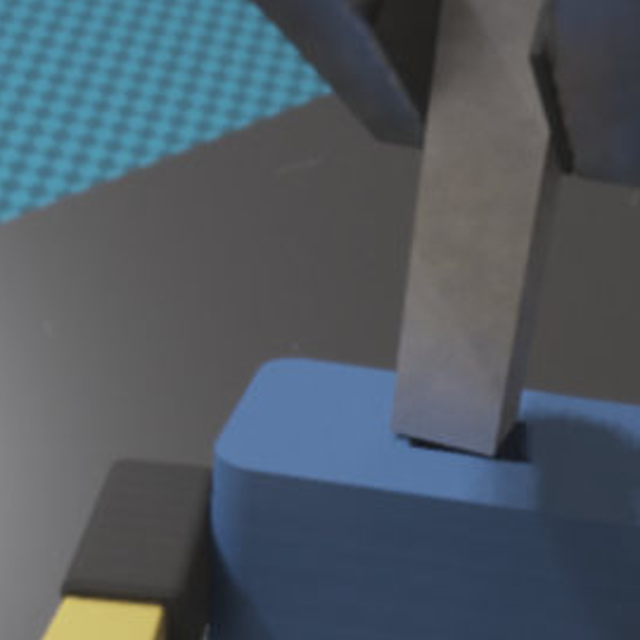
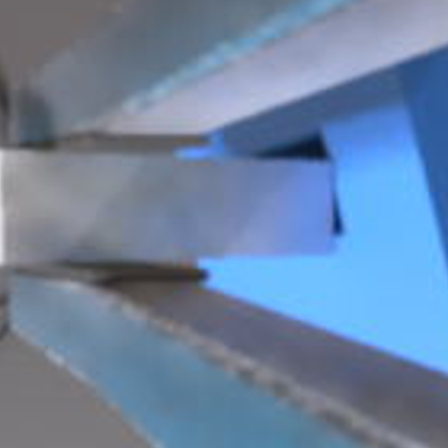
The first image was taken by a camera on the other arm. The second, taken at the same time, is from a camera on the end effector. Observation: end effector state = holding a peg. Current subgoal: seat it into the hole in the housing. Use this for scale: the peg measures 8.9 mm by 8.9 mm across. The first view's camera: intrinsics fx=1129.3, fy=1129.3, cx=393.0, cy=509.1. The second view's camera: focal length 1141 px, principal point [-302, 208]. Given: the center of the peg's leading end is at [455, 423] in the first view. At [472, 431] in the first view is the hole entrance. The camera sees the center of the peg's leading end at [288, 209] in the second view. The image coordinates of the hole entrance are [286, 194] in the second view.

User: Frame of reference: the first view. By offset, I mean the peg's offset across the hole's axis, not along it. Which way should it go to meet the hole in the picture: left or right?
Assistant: Right

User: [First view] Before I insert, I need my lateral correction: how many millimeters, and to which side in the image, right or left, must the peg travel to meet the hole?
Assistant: 2 mm, right

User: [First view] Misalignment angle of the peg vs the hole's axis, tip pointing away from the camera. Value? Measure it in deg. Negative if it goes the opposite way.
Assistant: 1

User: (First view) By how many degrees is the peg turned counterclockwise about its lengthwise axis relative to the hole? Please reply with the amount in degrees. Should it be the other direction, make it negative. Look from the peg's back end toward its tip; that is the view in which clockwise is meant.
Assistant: -13

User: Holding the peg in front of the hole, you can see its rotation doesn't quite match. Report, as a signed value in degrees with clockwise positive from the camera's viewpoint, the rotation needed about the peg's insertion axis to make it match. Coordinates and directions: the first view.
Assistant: -13 degrees
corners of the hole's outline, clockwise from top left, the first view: [421, 403], [526, 418], [527, 462], [413, 445]
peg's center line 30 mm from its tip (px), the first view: [512, 49]
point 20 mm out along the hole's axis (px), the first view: [509, 196]
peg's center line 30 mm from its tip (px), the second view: [65, 208]
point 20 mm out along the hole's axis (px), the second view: [143, 194]
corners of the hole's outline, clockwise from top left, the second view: [235, 161], [319, 135], [341, 231], [254, 251]
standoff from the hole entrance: 1 mm
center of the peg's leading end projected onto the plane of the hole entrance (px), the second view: [293, 209]
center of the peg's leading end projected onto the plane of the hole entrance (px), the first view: [454, 430]
